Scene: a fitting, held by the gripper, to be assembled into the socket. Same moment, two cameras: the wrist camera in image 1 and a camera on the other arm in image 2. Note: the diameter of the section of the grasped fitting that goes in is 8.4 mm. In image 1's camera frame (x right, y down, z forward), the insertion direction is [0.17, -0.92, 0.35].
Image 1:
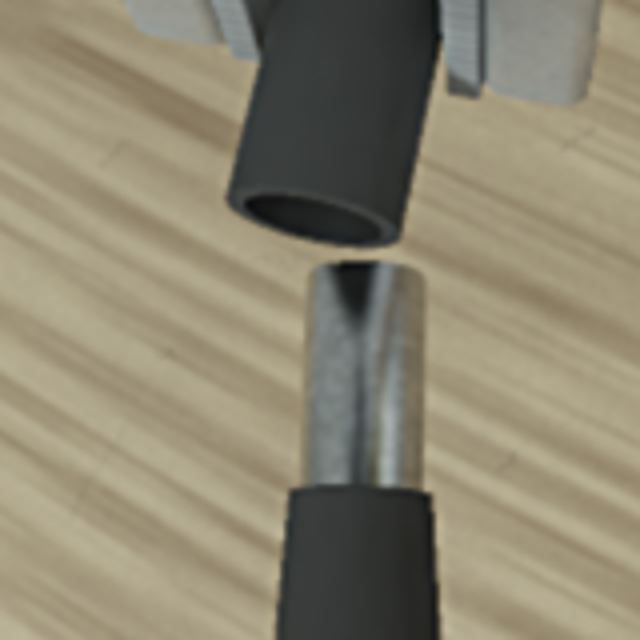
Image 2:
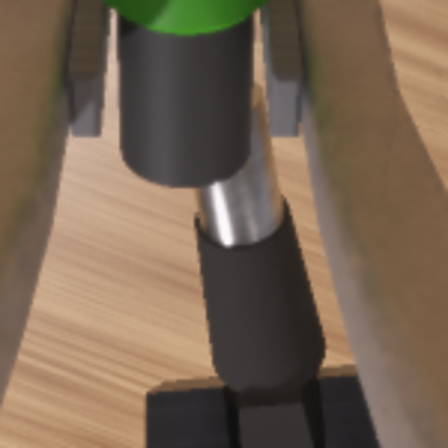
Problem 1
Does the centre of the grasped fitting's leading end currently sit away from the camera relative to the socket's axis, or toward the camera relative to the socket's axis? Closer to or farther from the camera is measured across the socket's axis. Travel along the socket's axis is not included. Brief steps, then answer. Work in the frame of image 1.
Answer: Image 1: leading end at (367, 275), socket at (312, 219)
Image 2: leading end at (218, 97), socket at (185, 146)
Let g be the gap along the axis, d the offset away from image 1's camera, and s the offset to the right in image 1
s ≈ 4.3 mm
In image 1 it looks 2.9 mm out along the axis: 0.96 g + 0.27 d - 0.01 s = 2.9
In image 2 it looks -4.6 mm out along the axis: 0.78 g - 0.61 d - 0.09 s = -4.6
Solving: g = 0.8 mm, d = 8.0 mm
Answer: away

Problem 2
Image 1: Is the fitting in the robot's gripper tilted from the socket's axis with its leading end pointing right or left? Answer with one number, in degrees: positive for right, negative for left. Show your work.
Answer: Leading end at (367, 275)
20 mm back along its center line: (359, 566)
If it were straight, that would be at (308, 560)
The difference has a component of 51.4 px right
At about 15.15 px/mm, that's 51.4 / 15.15 = 3.4 mm
Its back end leans asin(3.4 / 20) = 10° that way, so its leading end points left
Answer: -10
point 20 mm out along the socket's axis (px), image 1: (246, 525)
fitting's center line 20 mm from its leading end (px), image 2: (249, 251)
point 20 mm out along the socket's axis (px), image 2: (185, 309)
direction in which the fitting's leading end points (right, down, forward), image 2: [-0.17, -0.81, -0.55]
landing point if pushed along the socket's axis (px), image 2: (218, 90)
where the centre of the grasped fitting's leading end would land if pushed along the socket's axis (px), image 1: (369, 263)

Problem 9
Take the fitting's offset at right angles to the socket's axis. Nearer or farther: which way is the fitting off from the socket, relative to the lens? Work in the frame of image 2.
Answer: Farther

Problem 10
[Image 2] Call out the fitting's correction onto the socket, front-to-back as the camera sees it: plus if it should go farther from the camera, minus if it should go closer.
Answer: -8.5 mm
